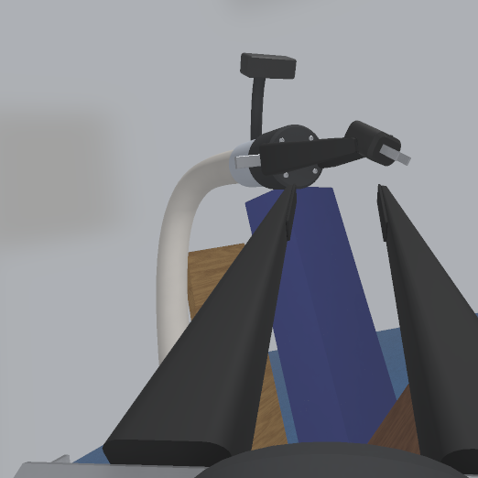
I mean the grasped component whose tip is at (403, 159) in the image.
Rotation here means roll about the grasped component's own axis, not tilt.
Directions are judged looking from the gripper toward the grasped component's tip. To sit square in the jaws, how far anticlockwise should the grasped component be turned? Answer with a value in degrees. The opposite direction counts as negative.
-22
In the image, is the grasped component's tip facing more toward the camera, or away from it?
toward
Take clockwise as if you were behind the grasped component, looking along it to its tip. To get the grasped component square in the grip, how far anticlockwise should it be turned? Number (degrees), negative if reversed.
-22
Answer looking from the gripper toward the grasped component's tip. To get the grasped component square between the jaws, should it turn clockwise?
yes
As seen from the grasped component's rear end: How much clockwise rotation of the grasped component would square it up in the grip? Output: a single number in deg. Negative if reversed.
22
